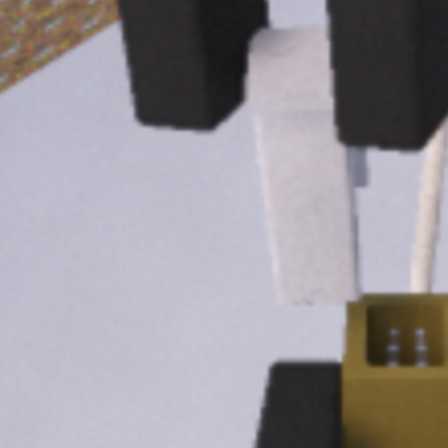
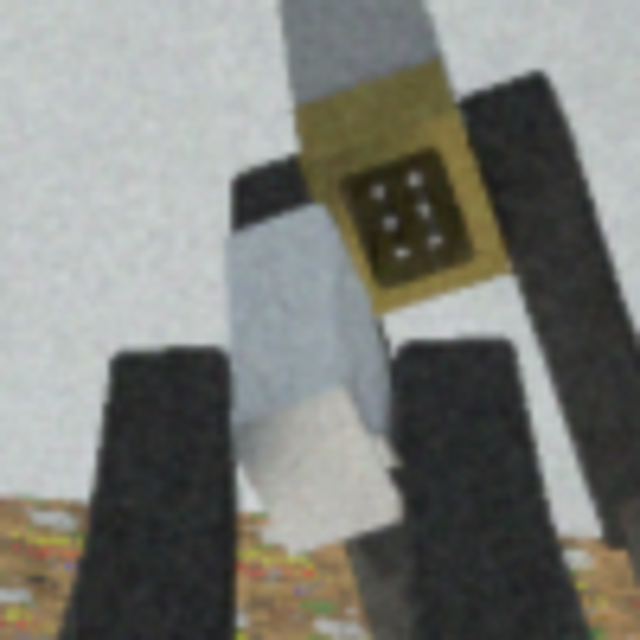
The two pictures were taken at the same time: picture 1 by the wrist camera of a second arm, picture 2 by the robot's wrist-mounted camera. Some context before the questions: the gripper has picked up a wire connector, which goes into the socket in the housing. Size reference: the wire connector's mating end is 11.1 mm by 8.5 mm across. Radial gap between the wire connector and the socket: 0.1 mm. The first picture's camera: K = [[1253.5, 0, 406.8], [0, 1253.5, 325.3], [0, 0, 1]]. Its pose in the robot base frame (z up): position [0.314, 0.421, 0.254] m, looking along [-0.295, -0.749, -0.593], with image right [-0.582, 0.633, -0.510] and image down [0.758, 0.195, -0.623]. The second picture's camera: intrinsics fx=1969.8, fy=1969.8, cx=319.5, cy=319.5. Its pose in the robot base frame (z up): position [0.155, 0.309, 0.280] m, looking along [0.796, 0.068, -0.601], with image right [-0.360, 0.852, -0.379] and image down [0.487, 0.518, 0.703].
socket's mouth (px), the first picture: (407, 333)
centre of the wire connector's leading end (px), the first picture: (319, 272)
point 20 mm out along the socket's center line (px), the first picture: (407, 163)
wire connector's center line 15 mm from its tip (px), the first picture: (307, 148)
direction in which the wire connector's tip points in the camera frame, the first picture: [0.04, 0.77, 0.63]
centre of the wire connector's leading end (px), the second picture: (298, 271)
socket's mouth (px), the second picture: (407, 220)
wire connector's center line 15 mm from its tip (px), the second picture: (308, 388)
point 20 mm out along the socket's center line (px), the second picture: (436, 349)
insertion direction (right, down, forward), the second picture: [-0.07, -0.51, 0.86]
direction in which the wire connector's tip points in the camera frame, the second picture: [-0.06, -0.59, 0.81]
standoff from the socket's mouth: 6.2 mm
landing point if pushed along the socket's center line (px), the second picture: (294, 234)
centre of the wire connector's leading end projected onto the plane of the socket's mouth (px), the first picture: (322, 322)
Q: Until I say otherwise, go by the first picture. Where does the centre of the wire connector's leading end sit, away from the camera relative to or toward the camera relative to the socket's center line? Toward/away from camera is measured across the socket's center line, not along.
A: away
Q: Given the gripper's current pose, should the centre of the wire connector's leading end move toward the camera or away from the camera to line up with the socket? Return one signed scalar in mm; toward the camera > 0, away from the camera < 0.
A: +2.5
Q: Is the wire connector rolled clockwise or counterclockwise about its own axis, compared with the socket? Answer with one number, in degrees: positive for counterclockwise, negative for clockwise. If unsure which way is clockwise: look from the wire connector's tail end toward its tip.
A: +3
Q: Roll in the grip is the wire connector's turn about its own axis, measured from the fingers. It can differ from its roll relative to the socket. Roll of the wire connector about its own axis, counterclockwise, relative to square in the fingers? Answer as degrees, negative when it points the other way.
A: +21
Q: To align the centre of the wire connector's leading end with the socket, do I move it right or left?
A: right
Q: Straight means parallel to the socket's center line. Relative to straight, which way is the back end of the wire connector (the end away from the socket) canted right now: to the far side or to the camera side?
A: Camera side
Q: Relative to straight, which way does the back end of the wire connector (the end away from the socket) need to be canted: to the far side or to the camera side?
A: Far side
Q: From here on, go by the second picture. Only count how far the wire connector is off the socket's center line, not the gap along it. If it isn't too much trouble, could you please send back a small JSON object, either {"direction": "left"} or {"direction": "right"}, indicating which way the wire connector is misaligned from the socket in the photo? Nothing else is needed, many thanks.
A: {"direction": "left"}
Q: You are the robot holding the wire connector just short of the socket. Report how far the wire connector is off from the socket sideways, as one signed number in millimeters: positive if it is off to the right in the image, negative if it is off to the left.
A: -9.3 mm
